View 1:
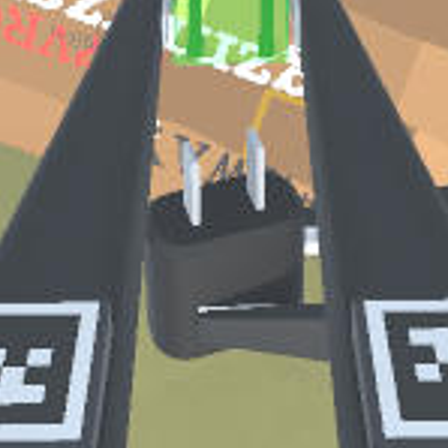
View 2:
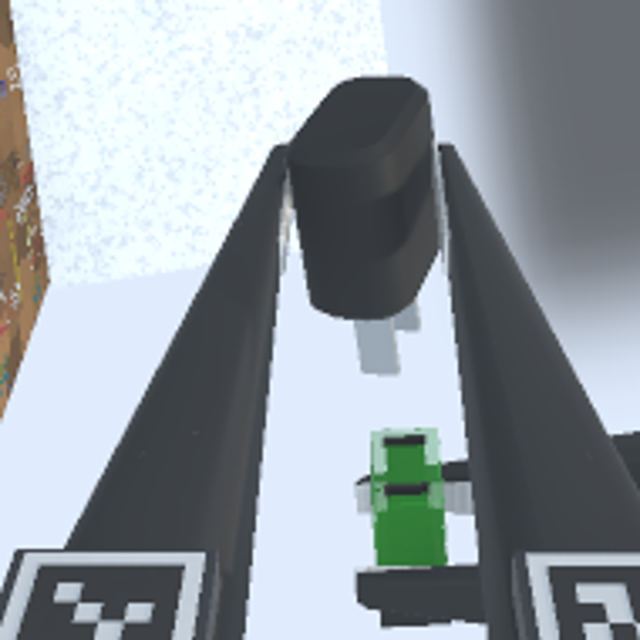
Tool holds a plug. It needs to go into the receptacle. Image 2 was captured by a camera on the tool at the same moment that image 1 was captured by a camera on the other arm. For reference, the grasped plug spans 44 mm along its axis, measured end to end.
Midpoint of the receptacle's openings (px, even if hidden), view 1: [230, 45]
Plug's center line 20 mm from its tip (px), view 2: [377, 247]

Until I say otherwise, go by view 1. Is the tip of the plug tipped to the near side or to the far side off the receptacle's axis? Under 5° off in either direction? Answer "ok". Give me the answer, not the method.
ok

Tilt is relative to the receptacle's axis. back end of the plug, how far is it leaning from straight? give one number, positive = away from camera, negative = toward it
+4°
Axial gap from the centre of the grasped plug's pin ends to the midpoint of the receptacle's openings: 22.0 mm

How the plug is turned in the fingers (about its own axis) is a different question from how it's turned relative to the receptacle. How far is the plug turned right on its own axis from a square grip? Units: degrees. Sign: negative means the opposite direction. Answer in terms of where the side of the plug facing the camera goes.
18

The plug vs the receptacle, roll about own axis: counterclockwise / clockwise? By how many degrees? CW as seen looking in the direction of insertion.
18° clockwise
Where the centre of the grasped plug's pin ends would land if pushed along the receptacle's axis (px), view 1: [222, 42]
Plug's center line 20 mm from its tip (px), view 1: [224, 225]
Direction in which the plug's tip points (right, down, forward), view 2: [0.14, 0.93, 0.34]
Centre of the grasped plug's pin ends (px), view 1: [223, 144]

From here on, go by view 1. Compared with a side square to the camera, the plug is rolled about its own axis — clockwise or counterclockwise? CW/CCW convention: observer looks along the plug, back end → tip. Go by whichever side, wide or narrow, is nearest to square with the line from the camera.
Clockwise
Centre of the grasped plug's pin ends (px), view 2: [392, 351]
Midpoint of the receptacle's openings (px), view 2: [405, 464]
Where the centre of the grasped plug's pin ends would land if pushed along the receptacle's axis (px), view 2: [399, 458]

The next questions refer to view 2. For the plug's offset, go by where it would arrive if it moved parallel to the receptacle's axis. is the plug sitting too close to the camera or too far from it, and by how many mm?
too far from the camera, 1.6 mm

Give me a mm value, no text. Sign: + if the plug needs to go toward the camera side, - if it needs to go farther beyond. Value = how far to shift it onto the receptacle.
1.6
